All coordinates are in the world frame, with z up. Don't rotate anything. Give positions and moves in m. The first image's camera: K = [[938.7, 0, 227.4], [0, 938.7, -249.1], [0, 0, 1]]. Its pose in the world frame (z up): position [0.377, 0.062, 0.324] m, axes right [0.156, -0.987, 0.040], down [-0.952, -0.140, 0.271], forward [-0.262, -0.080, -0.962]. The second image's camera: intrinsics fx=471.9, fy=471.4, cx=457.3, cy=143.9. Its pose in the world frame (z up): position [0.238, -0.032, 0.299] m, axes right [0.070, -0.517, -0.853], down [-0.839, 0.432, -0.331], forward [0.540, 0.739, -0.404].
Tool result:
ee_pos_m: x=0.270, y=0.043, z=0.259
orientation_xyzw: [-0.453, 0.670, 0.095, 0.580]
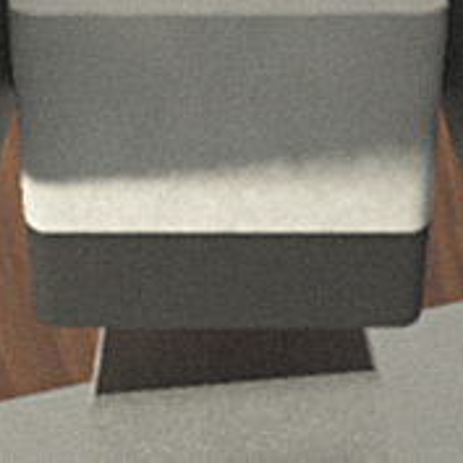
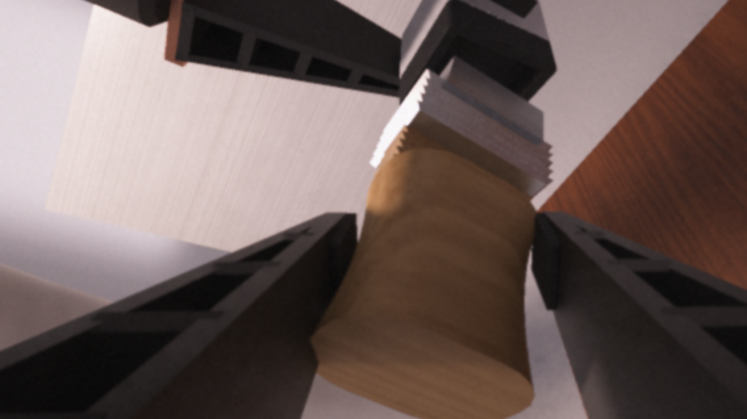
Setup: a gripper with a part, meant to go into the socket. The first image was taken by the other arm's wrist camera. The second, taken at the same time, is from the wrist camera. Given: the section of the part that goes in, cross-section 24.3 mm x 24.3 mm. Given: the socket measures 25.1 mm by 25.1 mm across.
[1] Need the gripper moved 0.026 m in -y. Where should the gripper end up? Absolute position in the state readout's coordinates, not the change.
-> x=0.270, y=0.017, z=0.259

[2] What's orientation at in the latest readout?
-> [-0.453, 0.670, 0.095, 0.580]

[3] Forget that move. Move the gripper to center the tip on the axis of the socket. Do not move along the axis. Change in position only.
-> x=0.000, y=0.000, z=-0.002
